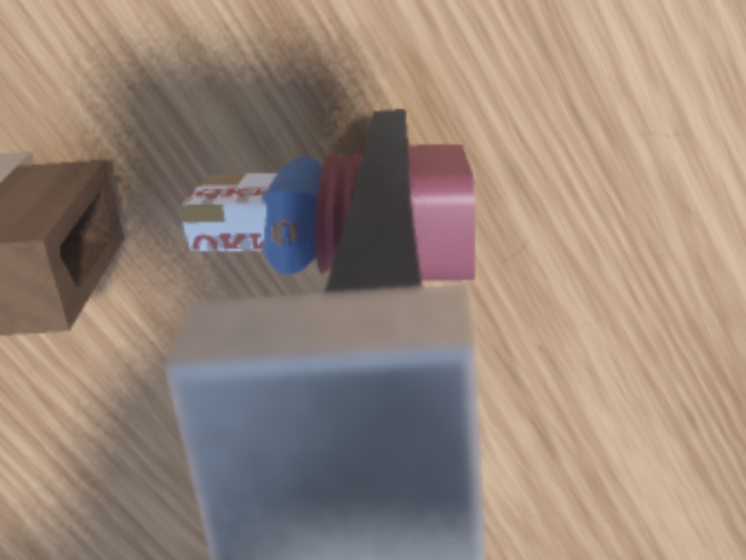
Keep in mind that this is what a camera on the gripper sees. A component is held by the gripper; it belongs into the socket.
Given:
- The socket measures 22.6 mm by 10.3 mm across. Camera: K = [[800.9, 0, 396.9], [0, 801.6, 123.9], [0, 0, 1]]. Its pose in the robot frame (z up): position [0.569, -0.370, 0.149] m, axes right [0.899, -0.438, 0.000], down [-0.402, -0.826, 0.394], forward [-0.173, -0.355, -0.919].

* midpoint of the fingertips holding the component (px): (397, 193)
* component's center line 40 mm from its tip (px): (417, 208)
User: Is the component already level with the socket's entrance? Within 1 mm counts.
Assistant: no
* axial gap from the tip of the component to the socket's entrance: 21.2 mm
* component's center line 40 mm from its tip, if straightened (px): (416, 197)
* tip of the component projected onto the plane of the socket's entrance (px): (83, 221)
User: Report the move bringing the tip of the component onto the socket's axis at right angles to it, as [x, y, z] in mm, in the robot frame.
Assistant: [-1.4, -3.6, 0.0]
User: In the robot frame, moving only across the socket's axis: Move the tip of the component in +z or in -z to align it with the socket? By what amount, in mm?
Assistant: 0.0 mm
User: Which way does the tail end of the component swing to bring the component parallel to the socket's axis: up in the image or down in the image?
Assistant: up
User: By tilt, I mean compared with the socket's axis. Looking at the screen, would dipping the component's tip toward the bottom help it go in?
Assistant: Yes
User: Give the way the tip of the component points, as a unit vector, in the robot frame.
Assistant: [-0.91, 0.41, 0.00]
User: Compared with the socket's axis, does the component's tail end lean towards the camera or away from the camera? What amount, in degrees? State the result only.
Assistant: away, 2 deg
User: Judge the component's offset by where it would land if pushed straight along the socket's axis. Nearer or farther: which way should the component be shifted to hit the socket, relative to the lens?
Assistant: Farther
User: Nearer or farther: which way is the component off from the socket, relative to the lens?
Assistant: Nearer
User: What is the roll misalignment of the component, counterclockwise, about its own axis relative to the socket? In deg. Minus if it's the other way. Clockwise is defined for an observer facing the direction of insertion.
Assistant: -13
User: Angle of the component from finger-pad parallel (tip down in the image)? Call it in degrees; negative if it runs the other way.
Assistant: -3
